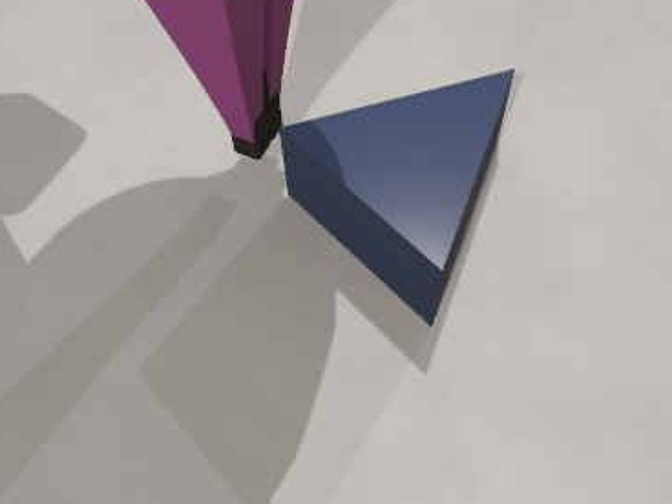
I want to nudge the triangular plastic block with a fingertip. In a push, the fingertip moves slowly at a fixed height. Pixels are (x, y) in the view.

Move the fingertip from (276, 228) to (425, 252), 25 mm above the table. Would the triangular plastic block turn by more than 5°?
Yes.
